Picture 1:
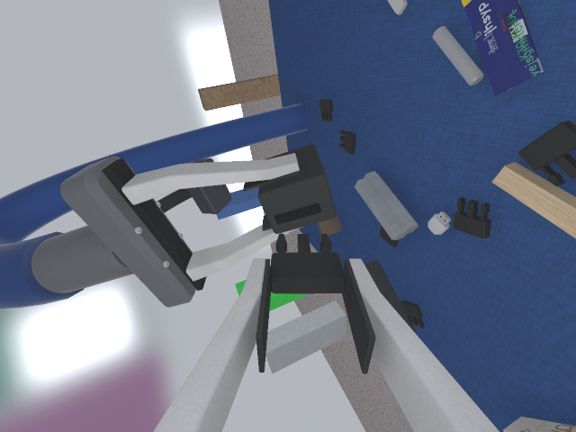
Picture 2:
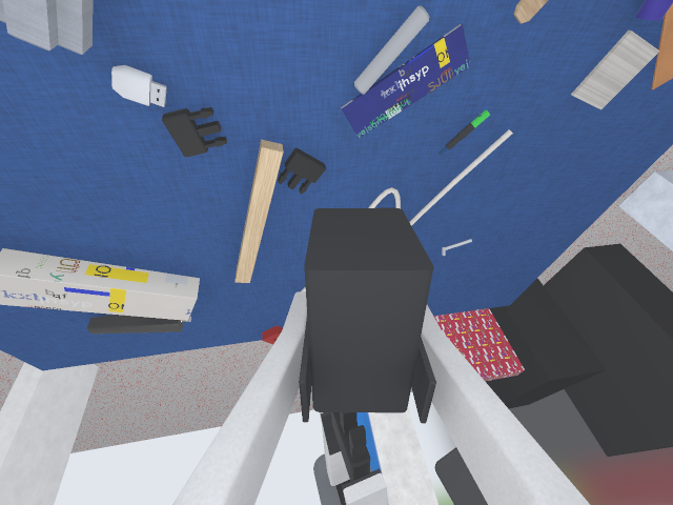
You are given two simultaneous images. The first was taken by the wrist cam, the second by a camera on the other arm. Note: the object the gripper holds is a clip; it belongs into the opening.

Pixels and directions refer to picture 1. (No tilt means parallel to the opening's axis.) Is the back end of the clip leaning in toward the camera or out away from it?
toward

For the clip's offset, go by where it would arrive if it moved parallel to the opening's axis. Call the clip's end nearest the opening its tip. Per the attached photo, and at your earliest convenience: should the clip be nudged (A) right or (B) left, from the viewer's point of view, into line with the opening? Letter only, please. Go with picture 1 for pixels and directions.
B

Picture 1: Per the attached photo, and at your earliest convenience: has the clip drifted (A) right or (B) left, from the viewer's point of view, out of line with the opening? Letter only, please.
A

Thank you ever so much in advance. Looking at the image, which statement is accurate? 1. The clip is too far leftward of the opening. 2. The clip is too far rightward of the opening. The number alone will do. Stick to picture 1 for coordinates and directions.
2

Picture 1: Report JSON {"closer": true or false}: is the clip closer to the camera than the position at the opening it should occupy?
{"closer": true}

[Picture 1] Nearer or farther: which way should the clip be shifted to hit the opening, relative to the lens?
Farther

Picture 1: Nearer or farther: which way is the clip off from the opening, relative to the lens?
Nearer

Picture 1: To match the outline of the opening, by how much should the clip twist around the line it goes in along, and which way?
Anticlockwise, 18.3°.
